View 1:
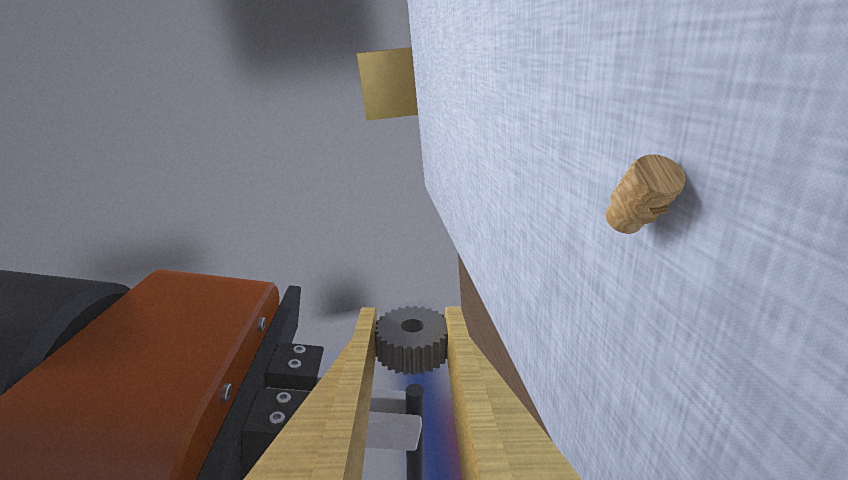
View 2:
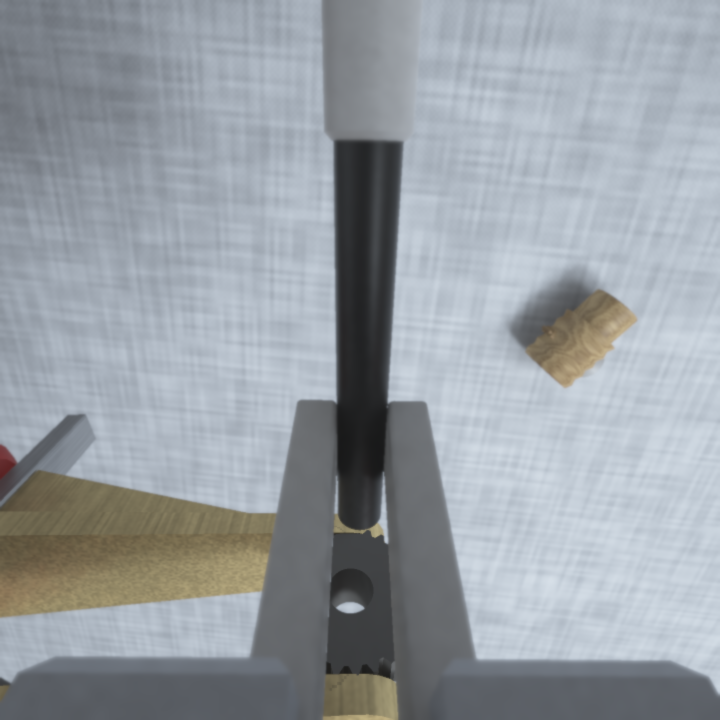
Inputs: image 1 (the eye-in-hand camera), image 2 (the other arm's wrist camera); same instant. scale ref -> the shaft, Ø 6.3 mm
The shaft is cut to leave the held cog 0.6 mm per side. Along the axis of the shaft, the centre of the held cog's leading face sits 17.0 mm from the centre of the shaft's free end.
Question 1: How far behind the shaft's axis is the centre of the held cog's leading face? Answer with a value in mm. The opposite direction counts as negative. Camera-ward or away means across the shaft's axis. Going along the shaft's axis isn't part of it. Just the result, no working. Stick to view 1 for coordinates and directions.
-1.2

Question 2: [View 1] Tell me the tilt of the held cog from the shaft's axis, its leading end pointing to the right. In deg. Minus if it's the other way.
1

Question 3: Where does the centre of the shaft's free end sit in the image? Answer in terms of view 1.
[414, 389]

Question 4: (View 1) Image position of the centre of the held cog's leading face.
[412, 350]

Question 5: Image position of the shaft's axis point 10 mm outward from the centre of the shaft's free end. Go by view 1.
[414, 365]

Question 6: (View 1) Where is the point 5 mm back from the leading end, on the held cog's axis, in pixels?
[412, 337]

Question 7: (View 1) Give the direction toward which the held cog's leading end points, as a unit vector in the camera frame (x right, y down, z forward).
[0.00, 0.93, 0.37]

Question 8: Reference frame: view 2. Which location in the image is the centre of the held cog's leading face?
[350, 589]

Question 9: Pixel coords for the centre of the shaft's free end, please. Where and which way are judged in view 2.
[359, 511]

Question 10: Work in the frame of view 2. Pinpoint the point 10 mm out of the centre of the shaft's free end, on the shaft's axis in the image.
[358, 557]

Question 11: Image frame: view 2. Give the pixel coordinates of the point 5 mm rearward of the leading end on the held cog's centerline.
[350, 608]

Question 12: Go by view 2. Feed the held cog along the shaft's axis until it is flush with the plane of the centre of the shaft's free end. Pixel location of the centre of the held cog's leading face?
[351, 515]

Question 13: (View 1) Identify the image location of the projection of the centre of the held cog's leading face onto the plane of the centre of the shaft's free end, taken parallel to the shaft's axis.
[412, 392]

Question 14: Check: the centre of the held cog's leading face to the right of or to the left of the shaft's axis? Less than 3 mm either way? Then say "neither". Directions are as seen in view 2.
neither

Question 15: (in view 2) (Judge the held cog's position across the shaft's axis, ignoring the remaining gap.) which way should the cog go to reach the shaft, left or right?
right
